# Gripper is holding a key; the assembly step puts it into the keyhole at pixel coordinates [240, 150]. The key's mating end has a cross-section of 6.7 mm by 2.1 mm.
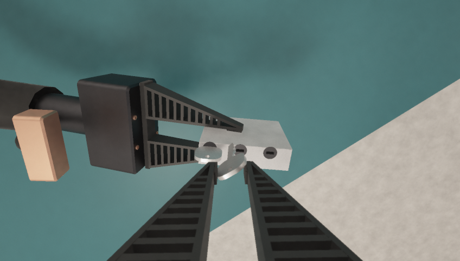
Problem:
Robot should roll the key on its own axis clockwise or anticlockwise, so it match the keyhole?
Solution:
clockwise
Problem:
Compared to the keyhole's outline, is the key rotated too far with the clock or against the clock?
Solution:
against
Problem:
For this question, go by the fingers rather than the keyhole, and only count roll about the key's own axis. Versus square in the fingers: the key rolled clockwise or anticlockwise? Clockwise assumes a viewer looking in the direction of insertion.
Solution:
Anticlockwise
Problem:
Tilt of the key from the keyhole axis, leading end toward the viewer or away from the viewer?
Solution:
Away
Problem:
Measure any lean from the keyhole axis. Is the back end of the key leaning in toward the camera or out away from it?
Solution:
toward
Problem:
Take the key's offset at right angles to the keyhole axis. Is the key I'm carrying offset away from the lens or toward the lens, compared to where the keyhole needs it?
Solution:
It's offset toward the lens.
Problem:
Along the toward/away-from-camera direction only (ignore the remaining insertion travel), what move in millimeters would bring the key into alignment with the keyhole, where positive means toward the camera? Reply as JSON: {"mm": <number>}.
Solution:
{"mm": -8}
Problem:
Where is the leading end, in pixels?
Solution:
(232, 144)
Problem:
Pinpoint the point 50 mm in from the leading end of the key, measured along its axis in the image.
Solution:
(231, 169)
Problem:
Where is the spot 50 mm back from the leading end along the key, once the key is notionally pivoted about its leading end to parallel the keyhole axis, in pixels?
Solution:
(231, 175)
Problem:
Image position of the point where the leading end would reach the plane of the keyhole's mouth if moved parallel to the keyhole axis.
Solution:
(232, 142)
